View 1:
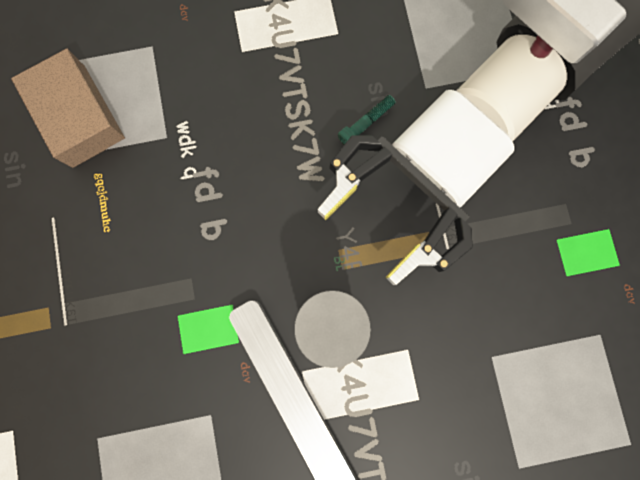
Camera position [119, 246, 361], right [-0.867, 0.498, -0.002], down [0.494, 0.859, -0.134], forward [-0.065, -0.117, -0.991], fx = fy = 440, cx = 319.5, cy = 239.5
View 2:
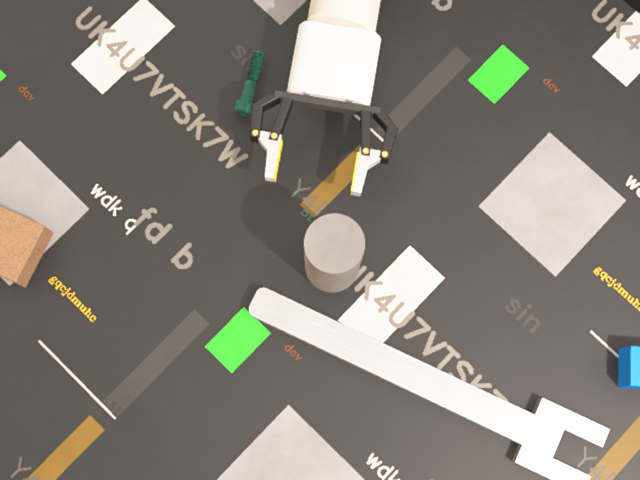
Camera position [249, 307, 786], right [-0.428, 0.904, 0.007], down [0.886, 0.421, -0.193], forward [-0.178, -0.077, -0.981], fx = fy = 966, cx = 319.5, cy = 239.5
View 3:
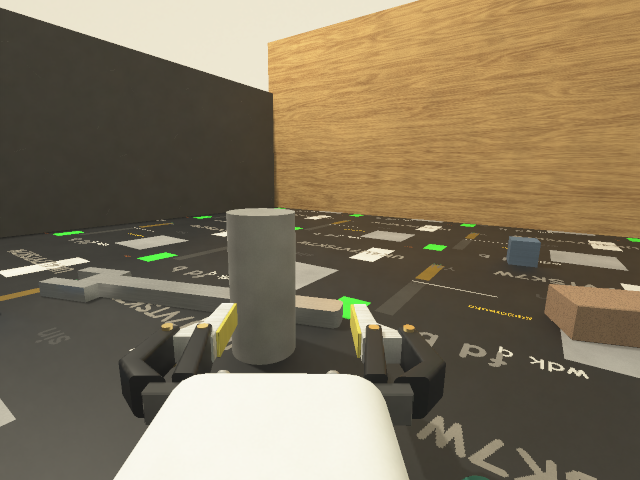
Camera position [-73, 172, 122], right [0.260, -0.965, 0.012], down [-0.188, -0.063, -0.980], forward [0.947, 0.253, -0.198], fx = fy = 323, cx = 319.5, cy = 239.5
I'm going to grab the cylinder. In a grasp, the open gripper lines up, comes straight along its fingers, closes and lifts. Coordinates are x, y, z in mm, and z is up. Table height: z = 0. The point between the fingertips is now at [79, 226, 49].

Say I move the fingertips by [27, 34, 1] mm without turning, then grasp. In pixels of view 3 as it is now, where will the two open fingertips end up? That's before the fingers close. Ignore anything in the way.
[210, 288] and [304, 288]

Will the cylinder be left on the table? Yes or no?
Yes
